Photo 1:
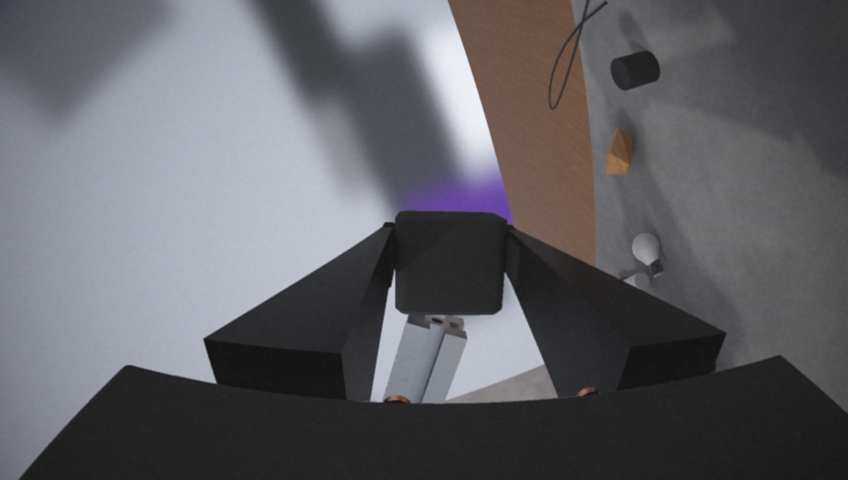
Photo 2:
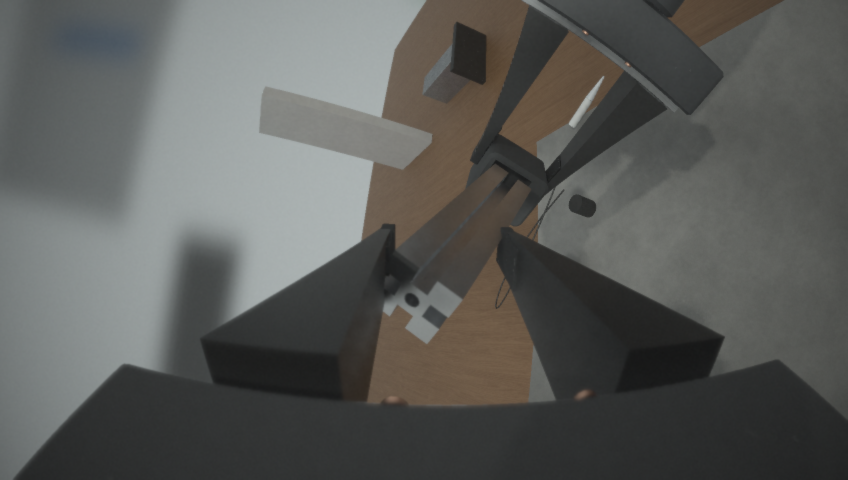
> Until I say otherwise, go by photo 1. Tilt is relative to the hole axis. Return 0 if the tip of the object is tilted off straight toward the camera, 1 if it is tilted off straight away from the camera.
1

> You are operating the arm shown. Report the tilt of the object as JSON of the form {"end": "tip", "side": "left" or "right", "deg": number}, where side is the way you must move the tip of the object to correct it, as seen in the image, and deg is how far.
{"end": "tip", "side": "left", "deg": 15}

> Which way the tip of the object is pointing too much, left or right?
It points too much to the right.

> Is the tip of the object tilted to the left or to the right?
The tip is tilted to the right.
